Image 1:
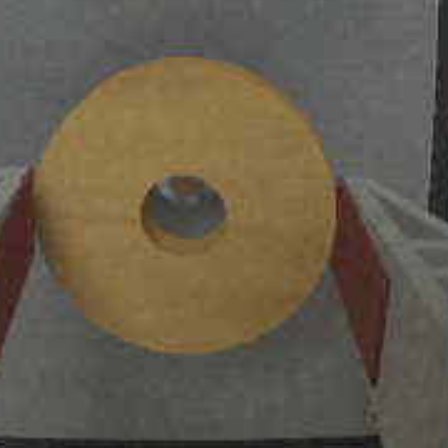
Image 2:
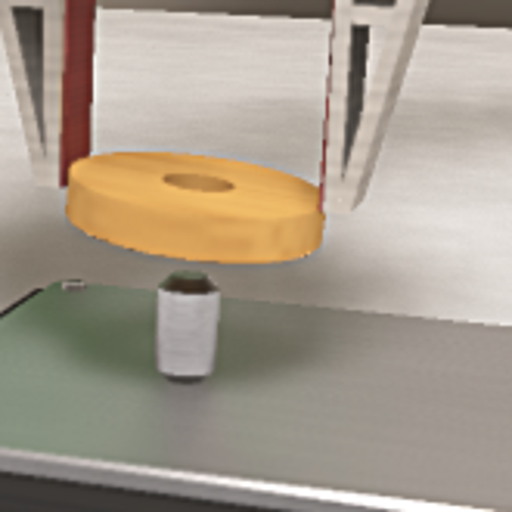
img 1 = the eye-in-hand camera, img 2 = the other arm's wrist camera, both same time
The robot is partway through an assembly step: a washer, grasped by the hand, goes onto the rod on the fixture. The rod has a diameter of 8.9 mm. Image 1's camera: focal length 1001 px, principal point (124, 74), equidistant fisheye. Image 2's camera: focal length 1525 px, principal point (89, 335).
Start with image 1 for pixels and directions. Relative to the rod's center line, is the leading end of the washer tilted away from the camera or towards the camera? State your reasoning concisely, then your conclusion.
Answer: If it were straight, the washer would be seen about 20° from end-on
It's seen about 18° from end-on
Its back end leans 20 - 18 = 2° towards the camera, so its leading end points away from the camera
So: away
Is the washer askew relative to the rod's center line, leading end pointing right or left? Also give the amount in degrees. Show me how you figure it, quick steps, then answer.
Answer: Leading end at (187, 200)
10 mm back along its center line: (180, 226)
If it were straight, that would be at (188, 229)
The difference has a component of 7.3 px left
At about 8.59 px/mm, that's 7.3 / 8.59 = 0.8 mm
Its back end leans asin(0.8 / 10) = 5° that way, so its leading end points right
So: right, 5 degrees
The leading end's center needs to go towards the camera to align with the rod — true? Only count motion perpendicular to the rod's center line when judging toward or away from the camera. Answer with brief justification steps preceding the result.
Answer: Image 1: leading end at (187, 200), rod at (187, 178)
Image 2: leading end at (192, 225), rod at (189, 274)
Let g be the gap along the axis, d the offset away from image 1's camera, and s the offset to the right in image 1
s ≈ 0.0 mm
In image 1 it looks 2.9 mm out along the axis: 0.32 g + 0.95 d = 2.9
In image 2 it looks 7.0 mm out along the axis: 0.97 g + 0.22 d + 0.05 s = 7.0
Solving: g = 7.1 mm, d = 0.7 mm
So: yes
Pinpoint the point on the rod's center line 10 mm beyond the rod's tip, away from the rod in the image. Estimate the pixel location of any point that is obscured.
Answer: (187, 204)
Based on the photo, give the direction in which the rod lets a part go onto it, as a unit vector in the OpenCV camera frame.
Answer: [0.05, -0.22, 0.97]
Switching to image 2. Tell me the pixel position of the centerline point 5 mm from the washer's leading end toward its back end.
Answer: (197, 191)
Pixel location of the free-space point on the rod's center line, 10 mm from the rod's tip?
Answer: (192, 206)
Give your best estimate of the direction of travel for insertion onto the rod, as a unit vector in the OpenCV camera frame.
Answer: [-0.03, 0.96, 0.27]
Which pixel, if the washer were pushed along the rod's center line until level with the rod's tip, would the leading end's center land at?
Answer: (190, 273)
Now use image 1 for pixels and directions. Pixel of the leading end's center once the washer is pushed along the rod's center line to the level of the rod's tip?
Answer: (187, 182)
